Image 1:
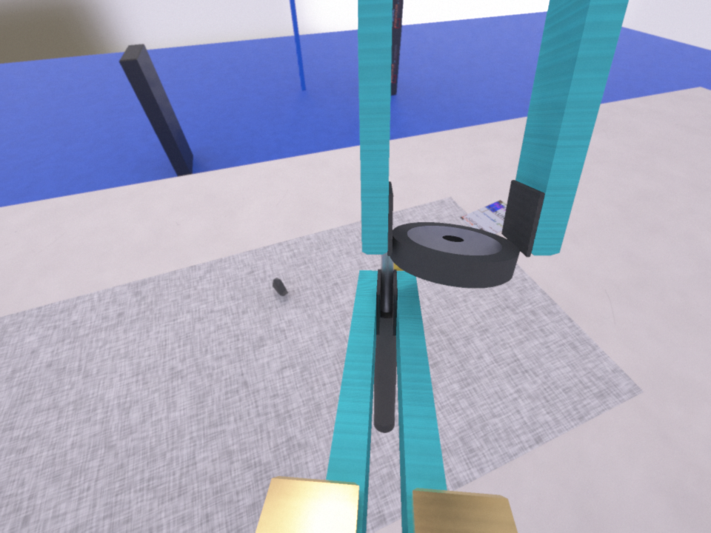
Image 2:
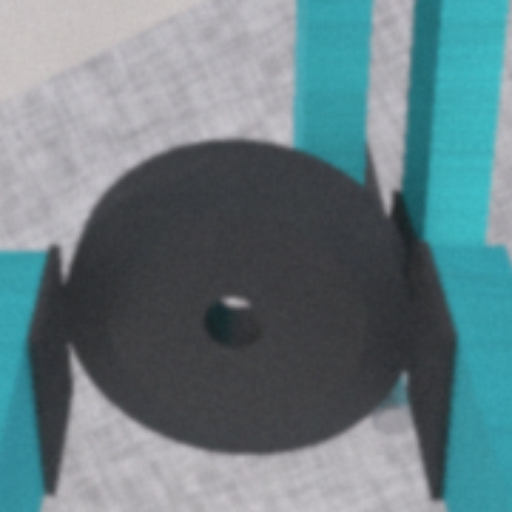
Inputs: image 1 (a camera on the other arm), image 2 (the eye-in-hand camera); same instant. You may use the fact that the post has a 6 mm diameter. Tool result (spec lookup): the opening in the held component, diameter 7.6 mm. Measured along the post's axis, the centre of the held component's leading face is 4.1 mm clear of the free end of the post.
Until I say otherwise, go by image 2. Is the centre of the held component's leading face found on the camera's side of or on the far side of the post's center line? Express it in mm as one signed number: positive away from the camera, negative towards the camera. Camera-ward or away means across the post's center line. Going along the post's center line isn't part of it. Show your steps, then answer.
Image 2: leading end at (239, 282), post at (394, 422)
Image 1: leading end at (448, 261), post at (387, 245)
Let g be the gap along the axis, d the offset away from image 2's camera, and s the offset to the right in image 2
s ≈ -18.5 mm
In image 2 it looks -21.0 mm out along the axis: 0.63 g + 0.77 d + 0.06 s = -21.0
In image 1 it looks -5.7 mm out along the axis: 0.93 g + 0.36 d - 0.05 s = -5.7
Solving: g = 4.2 mm, d = -29.3 mm
Final answer: -29.3
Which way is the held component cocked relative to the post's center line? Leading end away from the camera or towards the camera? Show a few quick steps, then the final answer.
Leading end at (239, 282)
10 mm back along its center line: (233, 327)
If it were straight, that would be at (240, 325)
The difference has a component of 1.8 px away from the camera
At about 6.63 px/mm, that's 1.8 / 6.63 = 0.3 mm
Its tail end leans asin(0.3 / 10) = 2° that way, so its leading end points towards the camera
Final answer: Towards
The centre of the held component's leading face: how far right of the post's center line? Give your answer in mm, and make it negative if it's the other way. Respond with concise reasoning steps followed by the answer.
Leading end at (239, 282), post at (394, 422)
Gap along the axis ≈ 4.1 mm
Pushed straight on, it lands at (238, 266)
Its miss has a component of 134.2 px left
Scale that way ≈ 7.24 px/mm
Offset = 134.2 / 7.24 = 18.5 mm
Final answer: -18.5
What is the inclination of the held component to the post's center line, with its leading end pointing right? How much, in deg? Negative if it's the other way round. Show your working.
Leading end at (239, 282)
10 mm back along its center line: (233, 327)
If it were straight, that would be at (240, 325)
The difference has a component of 7.7 px left
At about 7.97 px/mm, that's 7.7 / 7.97 = 1.0 mm
Its tail end leans asin(1.0 / 10) = 6° that way, so its leading end points right
Final answer: 6
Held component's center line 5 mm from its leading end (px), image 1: (450, 249)
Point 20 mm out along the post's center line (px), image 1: (388, 203)
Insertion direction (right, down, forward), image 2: [0.10, -0.47, 0.88]
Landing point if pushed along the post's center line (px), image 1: (447, 271)
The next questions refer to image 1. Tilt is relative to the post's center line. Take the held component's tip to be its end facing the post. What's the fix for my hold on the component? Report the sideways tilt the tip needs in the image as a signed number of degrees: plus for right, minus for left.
5°
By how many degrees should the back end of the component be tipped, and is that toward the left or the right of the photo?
5°, toward the left.
